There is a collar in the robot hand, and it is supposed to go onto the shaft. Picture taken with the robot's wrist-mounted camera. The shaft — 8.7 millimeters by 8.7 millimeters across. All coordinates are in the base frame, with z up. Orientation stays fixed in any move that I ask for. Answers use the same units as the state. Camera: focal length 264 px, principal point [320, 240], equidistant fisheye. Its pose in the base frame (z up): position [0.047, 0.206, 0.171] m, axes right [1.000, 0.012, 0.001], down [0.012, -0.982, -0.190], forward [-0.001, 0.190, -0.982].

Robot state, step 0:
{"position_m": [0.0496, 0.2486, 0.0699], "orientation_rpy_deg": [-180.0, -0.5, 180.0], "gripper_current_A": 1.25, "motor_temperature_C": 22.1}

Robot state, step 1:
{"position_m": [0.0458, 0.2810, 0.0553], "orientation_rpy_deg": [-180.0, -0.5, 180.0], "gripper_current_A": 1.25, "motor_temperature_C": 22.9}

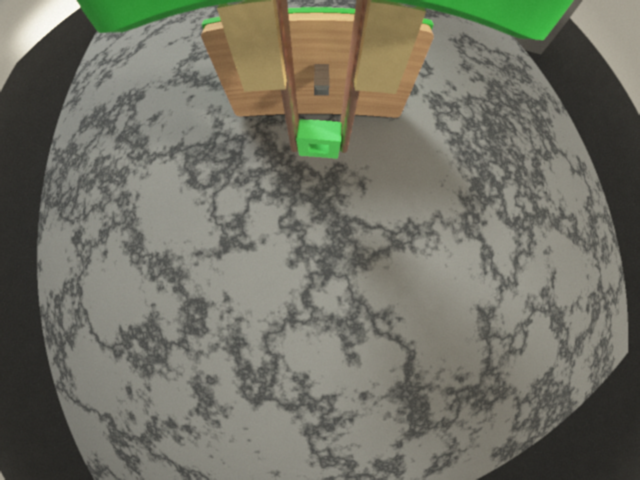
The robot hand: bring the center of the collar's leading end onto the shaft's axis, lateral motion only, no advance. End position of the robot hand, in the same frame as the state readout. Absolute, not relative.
[0.0462, 0.2810, 0.0495]
